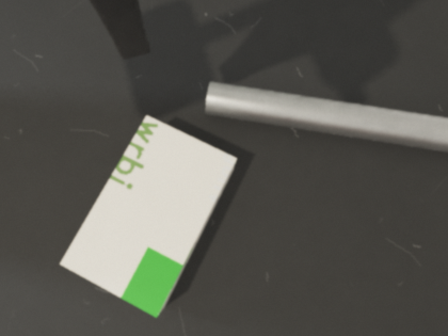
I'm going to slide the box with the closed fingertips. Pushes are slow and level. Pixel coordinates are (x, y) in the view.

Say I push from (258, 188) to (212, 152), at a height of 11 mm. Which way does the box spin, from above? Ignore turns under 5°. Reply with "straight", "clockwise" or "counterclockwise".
counterclockwise
